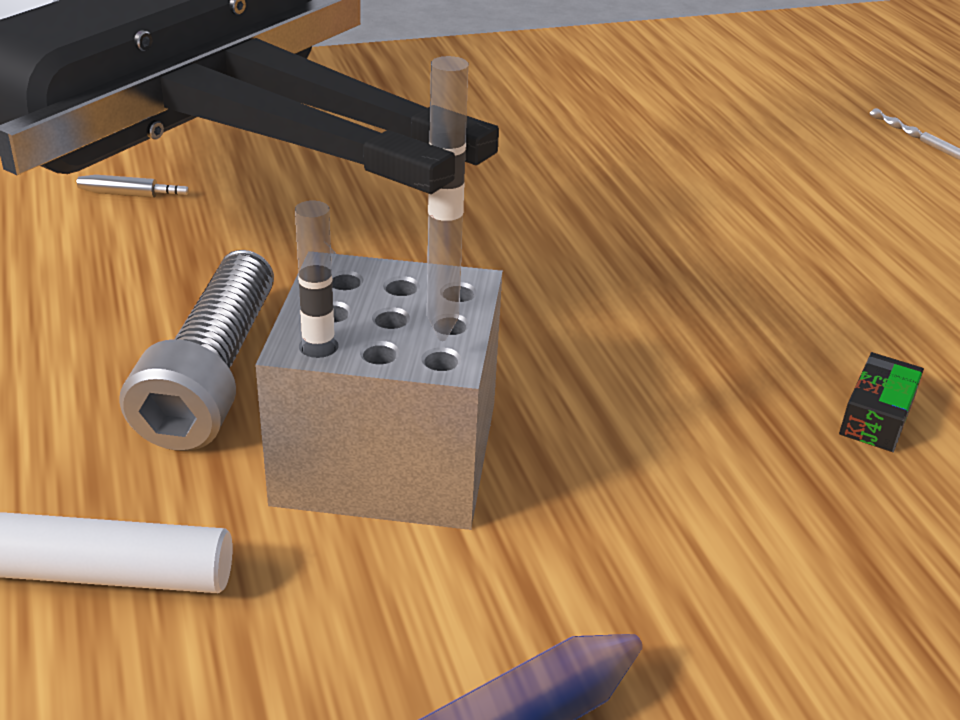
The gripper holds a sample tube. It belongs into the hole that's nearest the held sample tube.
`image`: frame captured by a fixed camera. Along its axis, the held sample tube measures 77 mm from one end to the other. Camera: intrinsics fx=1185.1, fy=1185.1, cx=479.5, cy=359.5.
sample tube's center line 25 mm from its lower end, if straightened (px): (444, 258)
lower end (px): (442, 338)
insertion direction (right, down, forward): [-0.04, 0.80, 0.59]
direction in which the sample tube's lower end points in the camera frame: [-0.04, 0.80, 0.59]
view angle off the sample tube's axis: 55°
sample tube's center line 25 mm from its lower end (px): (444, 258)
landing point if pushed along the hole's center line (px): (441, 359)
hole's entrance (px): (441, 359)
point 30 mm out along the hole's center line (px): (443, 264)

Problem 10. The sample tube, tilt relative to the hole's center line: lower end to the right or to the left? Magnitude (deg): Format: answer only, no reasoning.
0°
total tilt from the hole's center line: 0°
